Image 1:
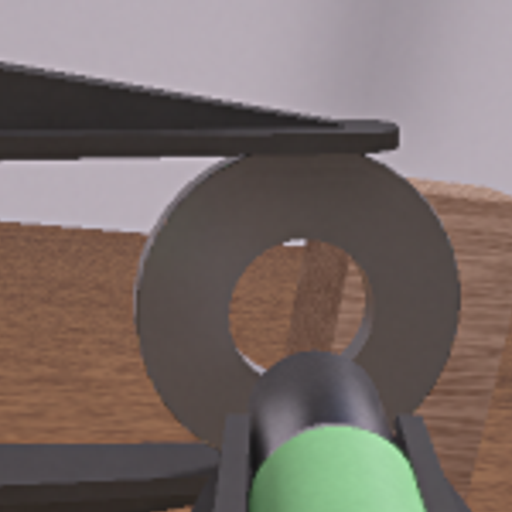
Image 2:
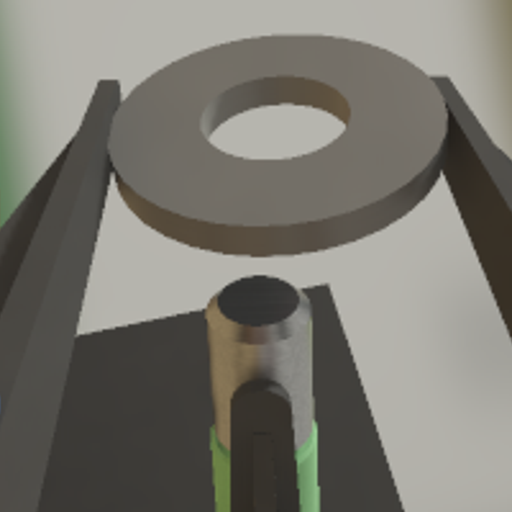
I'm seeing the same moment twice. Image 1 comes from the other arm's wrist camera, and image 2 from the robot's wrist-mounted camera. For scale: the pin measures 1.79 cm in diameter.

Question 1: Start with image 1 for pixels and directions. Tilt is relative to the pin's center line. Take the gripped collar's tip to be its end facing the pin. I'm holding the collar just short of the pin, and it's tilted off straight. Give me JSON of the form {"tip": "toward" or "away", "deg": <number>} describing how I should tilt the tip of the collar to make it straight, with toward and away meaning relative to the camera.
{"tip": "away", "deg": 2}
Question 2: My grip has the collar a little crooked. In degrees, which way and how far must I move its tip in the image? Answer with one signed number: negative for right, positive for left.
8°
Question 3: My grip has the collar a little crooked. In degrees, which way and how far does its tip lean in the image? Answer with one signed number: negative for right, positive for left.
-8°
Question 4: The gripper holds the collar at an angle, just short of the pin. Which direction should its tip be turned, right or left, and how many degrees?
Left, 8 degrees
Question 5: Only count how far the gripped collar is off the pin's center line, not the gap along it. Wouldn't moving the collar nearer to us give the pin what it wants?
No
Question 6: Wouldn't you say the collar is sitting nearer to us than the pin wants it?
Yes
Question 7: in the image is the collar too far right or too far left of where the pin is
too far right
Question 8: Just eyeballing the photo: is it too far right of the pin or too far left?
It's too far right.
